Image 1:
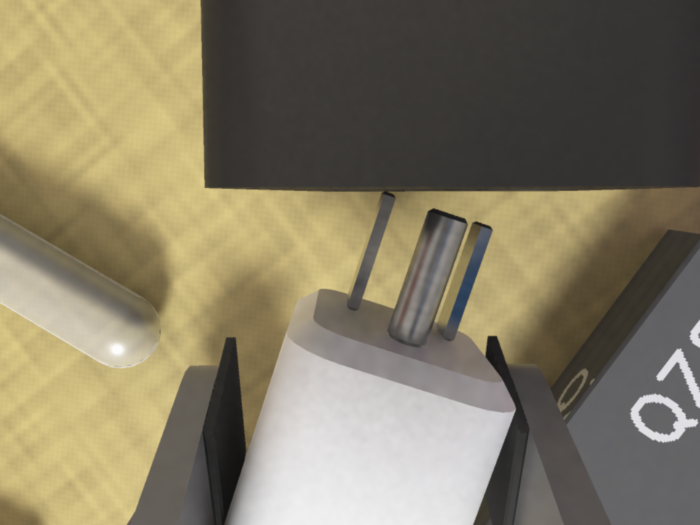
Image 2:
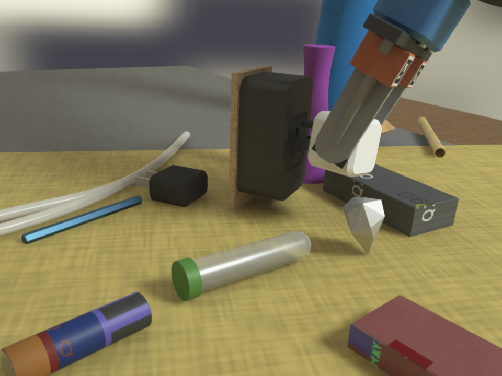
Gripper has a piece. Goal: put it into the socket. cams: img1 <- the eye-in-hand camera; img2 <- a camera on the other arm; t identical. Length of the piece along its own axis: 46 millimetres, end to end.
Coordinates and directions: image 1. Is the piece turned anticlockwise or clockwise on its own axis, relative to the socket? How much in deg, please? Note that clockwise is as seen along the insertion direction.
clockwise, 8°

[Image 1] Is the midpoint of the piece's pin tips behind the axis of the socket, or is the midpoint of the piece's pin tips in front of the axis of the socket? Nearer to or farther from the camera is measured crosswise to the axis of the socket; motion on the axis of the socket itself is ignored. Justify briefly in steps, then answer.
Image 1: tip at (442, 210), socket at (439, 190)
Image 2: tip at (301, 132), socket at (296, 141)
Let g be the gap along the axis, d the offset away from image 1's camera, and s the offset to the right in image 1
s ≈ 0.3 mm
In image 1 it looks 2.4 mm out along the axis: 1.0 g + 0.01 d = 2.4
In image 2 it looks -5.8 mm across the axis (down is positive): 0.96 d - 0.28 s = -5.8
Solving: g = 2.5 mm, d = -6.0 mm
Answer: in front

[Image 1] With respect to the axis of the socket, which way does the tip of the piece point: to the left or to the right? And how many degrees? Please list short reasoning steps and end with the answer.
Tip at (442, 210)
30 mm back along its center line: (363, 437)
If it were straight, that would be at (439, 451)
The difference has a component of 75.3 px to the left
At about 8.01 px/mm, that's 75.3 / 8.01 = 9.4 mm
Its rear end leans asin(9.4 / 30) = 18° that way, so its tip points to the right
Answer: right, 18°
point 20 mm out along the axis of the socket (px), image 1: (437, 343)
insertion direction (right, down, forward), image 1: [0.00, -1.00, -0.10]
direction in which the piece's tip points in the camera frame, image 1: [0.31, -0.94, -0.12]
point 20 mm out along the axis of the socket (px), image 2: (328, 146)
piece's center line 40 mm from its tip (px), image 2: (358, 146)
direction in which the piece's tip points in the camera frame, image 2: [-0.71, -0.27, 0.65]
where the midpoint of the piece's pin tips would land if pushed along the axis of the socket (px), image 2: (297, 131)
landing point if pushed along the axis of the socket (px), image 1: (442, 189)

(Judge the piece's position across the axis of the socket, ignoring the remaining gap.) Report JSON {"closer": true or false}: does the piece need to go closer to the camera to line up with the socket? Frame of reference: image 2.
{"closer": false}
